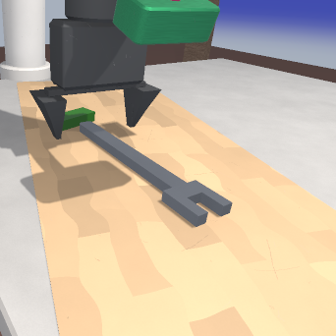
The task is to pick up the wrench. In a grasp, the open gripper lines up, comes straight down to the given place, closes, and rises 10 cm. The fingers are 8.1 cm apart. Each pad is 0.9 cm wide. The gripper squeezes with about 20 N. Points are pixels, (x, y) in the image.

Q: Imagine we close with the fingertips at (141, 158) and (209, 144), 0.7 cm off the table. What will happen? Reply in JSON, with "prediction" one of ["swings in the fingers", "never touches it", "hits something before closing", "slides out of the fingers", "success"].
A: {"prediction": "hits something before closing"}
